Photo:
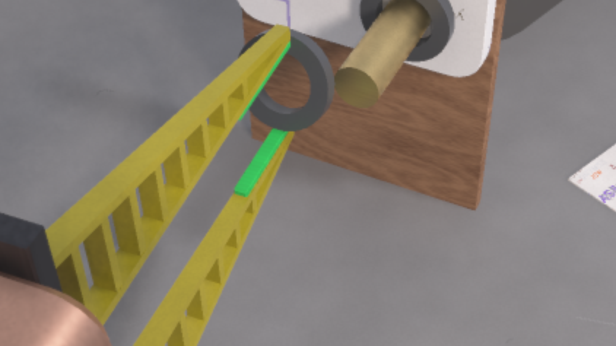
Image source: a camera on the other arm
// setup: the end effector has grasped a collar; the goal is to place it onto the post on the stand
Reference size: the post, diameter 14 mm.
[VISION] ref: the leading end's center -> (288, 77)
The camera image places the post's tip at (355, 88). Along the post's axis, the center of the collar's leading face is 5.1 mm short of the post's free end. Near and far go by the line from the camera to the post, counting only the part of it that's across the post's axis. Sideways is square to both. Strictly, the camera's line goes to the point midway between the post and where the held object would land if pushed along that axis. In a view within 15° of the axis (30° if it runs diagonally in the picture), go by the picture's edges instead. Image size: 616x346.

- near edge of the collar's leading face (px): (315, 42)
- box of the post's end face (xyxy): [333, 67, 378, 108]
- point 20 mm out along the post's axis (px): (324, 131)
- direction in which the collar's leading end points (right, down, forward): [0.44, -0.46, 0.77]
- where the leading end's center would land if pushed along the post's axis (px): (296, 67)
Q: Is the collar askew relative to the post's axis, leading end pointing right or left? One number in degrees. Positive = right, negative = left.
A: 8.0
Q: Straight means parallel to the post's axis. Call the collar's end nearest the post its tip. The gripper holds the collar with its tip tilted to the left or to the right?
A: The tip is tilted to the right.
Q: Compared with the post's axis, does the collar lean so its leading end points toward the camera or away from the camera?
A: away
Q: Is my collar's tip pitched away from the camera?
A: Yes.
